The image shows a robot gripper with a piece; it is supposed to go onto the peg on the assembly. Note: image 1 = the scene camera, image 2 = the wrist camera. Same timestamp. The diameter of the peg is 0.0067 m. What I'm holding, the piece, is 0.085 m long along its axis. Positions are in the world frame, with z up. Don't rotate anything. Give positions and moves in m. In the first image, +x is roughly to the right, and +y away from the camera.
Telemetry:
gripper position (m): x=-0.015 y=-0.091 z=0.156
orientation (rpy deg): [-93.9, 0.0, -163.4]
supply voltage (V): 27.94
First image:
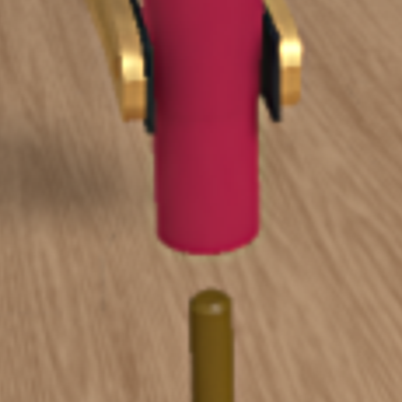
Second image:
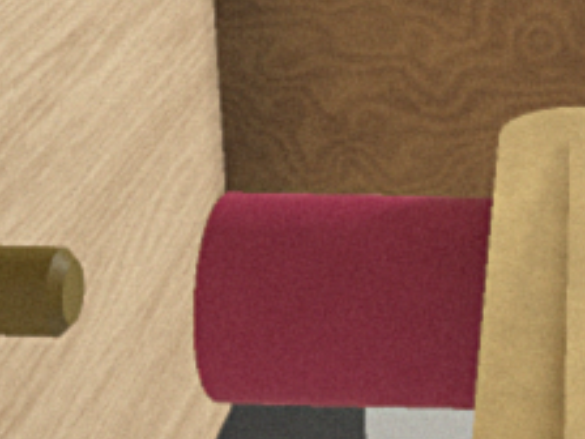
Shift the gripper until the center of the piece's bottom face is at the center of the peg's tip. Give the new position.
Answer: x=-0.015 y=-0.091 z=0.145
